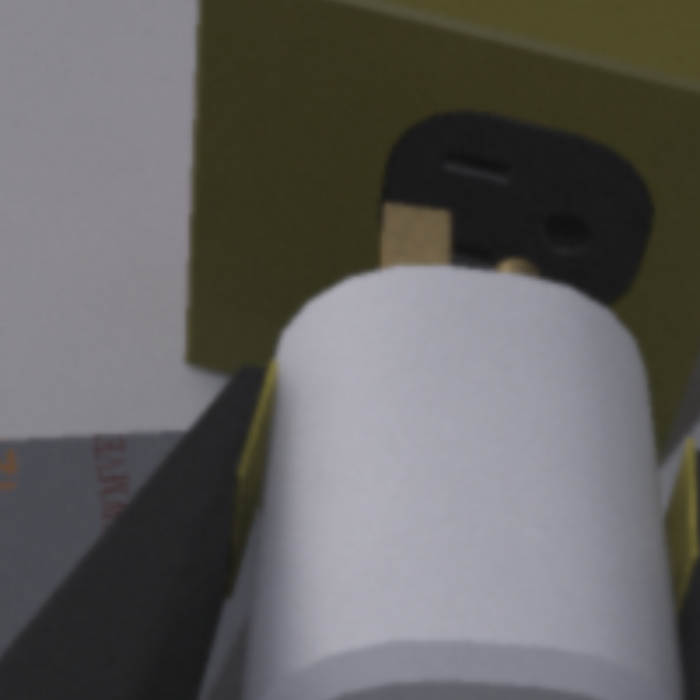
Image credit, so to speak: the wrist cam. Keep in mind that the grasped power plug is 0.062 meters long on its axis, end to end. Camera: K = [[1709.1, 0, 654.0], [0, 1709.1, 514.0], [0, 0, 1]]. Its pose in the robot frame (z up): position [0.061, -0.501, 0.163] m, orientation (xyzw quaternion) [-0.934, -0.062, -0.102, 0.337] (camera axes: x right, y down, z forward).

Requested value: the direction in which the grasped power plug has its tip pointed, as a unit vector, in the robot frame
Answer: [-0.12, 0.99, -0.07]
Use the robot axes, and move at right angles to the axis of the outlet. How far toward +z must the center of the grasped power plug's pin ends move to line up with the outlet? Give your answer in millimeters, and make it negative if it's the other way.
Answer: -6.7
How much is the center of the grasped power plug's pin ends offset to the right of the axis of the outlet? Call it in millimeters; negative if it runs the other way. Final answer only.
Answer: -4.7
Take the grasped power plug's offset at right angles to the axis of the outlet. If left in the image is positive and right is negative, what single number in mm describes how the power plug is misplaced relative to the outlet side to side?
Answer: +4.7 mm
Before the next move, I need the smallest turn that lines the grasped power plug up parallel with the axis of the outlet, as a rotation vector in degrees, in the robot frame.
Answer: [4, 0, -9]
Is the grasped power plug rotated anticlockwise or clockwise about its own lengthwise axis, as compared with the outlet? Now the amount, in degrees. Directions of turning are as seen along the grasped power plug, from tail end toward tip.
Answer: anticlockwise, 1 degree
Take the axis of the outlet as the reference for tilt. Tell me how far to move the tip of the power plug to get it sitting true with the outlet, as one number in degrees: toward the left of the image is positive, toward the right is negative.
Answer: -9°
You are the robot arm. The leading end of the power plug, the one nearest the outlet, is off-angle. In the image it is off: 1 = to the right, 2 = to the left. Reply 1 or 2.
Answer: 2
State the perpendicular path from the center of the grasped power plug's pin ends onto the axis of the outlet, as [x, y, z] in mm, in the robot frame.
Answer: [4.6, -0.2, -6.7]
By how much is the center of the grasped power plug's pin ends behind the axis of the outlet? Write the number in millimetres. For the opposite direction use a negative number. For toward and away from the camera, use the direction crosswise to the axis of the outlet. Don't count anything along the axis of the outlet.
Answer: -6.6
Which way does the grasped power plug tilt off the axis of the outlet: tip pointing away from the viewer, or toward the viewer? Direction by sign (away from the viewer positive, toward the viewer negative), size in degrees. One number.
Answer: +4
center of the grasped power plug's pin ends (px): (458, 267)
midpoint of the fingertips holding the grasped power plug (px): (474, 459)
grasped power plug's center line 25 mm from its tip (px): (461, 441)
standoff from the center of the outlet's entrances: 16.6 mm
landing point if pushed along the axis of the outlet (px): (483, 165)
